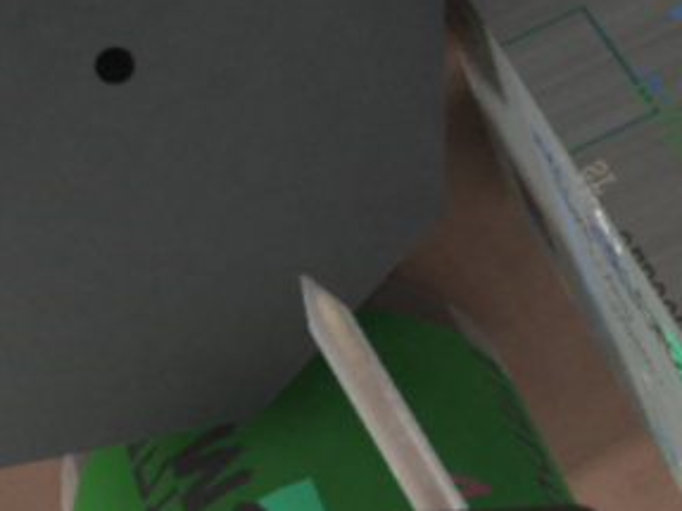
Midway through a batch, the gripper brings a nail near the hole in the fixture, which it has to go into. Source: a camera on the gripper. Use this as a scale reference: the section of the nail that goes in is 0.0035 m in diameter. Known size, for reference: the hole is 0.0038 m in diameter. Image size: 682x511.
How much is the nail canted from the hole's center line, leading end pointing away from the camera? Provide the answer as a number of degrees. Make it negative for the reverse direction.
-11
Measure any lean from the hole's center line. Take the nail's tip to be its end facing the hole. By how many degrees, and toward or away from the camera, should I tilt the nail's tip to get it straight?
11 degrees, away from the camera.
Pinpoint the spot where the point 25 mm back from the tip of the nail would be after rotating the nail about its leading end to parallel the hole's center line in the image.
(389, 474)
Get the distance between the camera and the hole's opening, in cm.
18.1 cm
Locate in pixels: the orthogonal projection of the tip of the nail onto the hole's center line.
(195, 288)
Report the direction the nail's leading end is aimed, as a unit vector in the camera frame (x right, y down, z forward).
[-0.44, -0.77, 0.46]
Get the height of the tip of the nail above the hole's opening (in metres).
0.035 m
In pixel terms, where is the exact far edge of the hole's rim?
(122, 83)
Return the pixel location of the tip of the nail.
(303, 277)
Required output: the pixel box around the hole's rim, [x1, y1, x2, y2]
[94, 46, 135, 84]
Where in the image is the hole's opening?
(114, 65)
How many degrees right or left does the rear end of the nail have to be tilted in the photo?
6° left.
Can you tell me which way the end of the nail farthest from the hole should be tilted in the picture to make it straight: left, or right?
Left
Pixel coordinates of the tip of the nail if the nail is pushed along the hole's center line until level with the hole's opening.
(210, 59)
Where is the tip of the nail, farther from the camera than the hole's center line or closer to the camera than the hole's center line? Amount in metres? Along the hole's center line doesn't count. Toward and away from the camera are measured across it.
Farther, 0.003 m
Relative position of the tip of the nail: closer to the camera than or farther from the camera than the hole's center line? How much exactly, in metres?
Farther, 0.003 m
